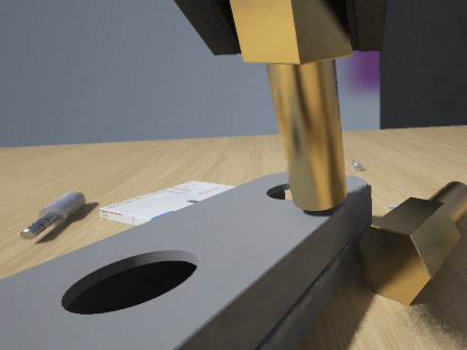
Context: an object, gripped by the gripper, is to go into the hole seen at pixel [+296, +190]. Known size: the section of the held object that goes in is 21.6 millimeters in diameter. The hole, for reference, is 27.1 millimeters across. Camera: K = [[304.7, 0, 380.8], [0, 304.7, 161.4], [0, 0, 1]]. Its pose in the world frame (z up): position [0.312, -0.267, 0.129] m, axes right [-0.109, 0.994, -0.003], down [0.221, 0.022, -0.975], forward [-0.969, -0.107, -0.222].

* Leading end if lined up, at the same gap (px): [295, 181]
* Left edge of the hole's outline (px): [266, 192]
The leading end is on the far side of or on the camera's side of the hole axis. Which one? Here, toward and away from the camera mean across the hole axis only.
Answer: Camera's side
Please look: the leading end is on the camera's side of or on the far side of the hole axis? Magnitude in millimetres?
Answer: Camera's side, 26.8 mm
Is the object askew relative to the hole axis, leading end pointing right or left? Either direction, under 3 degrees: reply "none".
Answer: Right
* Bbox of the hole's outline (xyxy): [266, 182, 324, 199]
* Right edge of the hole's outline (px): [324, 187]
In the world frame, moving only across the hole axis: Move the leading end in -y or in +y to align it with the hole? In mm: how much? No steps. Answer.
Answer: -y, 18.9 mm
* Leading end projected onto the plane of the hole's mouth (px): [321, 208]
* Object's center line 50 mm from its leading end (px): [302, 71]
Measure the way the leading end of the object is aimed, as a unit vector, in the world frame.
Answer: [-0.28, -0.01, -0.96]
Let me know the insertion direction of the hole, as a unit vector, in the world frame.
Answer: [0.00, 0.00, -1.00]
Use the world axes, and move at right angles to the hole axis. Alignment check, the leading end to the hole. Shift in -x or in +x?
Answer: -x
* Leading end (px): [320, 197]
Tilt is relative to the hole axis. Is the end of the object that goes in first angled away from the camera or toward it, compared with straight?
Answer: away
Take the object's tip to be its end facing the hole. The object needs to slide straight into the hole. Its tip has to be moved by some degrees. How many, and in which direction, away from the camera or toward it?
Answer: 15 degrees, toward the camera.
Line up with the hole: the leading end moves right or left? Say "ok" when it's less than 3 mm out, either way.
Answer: Left
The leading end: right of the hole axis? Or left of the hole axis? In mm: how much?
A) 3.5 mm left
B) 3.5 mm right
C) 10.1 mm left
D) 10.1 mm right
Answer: D
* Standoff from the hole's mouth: 4.3 mm
